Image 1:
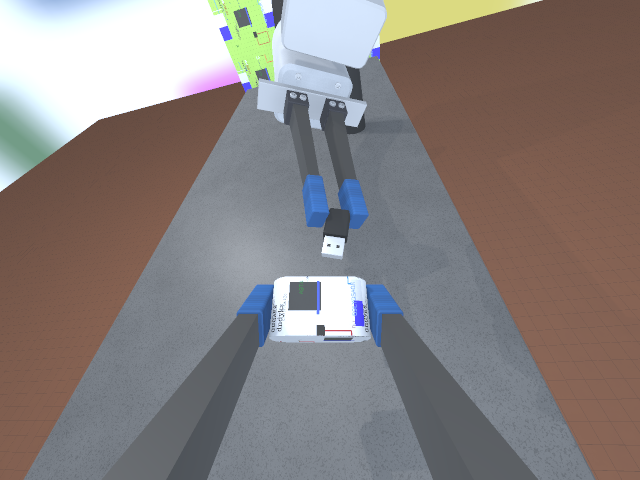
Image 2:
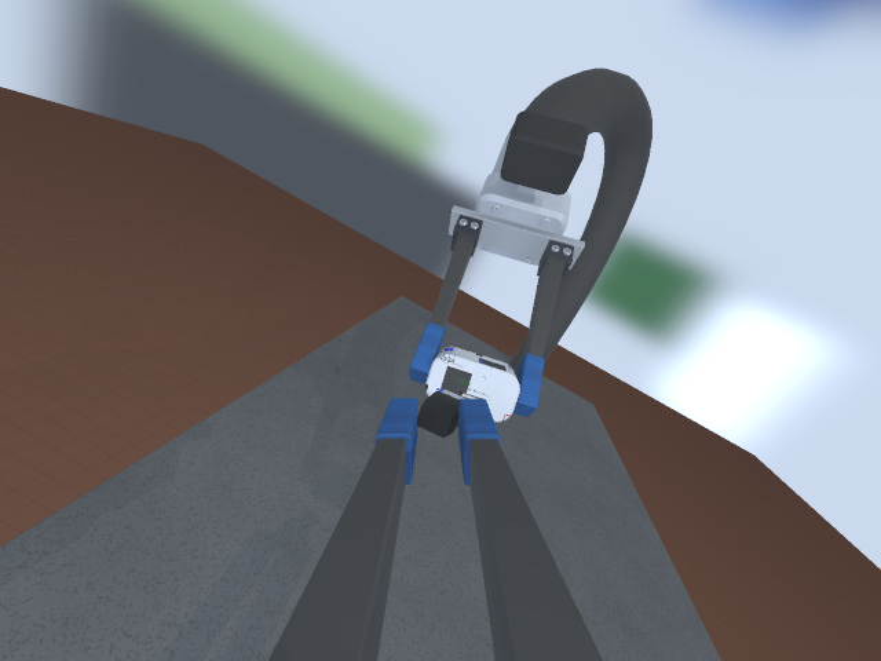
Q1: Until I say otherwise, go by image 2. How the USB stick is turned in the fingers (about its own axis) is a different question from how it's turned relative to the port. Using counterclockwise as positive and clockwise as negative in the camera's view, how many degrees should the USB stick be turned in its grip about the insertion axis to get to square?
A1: +18°
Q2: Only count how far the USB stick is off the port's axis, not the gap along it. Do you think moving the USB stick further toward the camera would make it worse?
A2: Yes
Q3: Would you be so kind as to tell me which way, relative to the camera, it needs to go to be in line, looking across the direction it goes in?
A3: Away from the camera
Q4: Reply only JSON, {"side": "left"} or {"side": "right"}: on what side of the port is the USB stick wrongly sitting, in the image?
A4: {"side": "left"}
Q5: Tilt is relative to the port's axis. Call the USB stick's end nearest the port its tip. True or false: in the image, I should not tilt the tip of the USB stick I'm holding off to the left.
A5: False
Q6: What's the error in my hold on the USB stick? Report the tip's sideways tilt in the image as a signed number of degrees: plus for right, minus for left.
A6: 11°
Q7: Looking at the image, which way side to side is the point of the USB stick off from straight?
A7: Right
